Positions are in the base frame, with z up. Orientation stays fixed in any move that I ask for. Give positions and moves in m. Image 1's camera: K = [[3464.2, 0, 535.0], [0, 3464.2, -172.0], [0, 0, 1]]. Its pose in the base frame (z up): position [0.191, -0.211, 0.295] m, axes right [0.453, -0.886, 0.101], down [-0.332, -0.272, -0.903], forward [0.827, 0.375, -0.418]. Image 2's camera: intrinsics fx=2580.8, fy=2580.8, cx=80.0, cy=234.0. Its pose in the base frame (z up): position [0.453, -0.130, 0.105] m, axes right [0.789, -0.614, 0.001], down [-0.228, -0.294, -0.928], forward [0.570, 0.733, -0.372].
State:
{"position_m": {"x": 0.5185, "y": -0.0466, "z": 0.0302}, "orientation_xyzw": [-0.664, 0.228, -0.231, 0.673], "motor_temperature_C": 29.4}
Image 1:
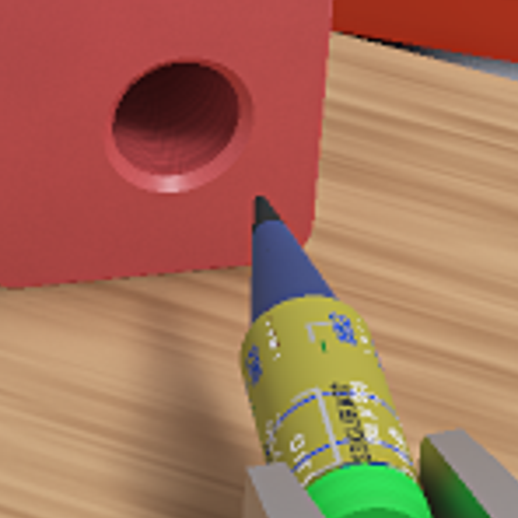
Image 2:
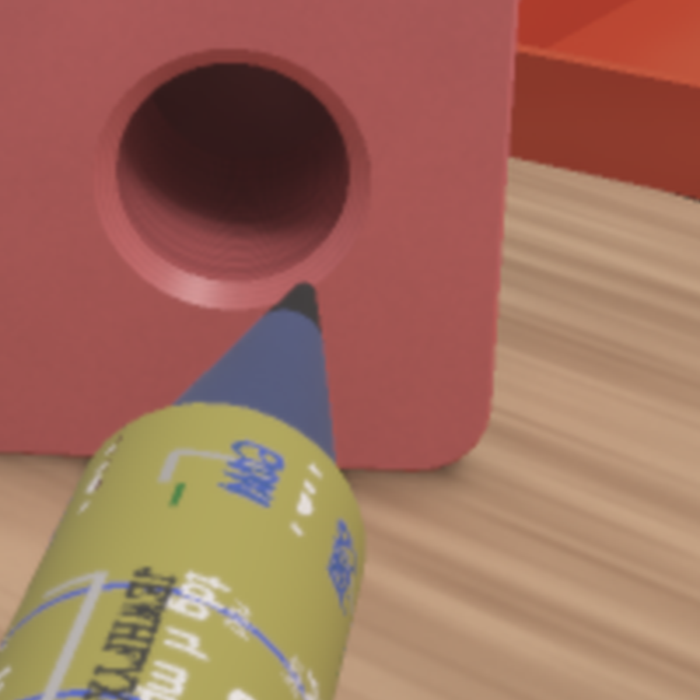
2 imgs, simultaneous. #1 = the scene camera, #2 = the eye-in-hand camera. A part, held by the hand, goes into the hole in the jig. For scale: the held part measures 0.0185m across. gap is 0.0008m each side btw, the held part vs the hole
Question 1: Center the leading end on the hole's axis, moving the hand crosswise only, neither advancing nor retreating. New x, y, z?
{"x": 0.5137, "y": -0.0420, "z": 0.0305}
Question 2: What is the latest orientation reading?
[-0.664, 0.228, -0.231, 0.673]
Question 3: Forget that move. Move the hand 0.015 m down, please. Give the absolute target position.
{"x": 0.5185, "y": -0.0466, "z": 0.0152}
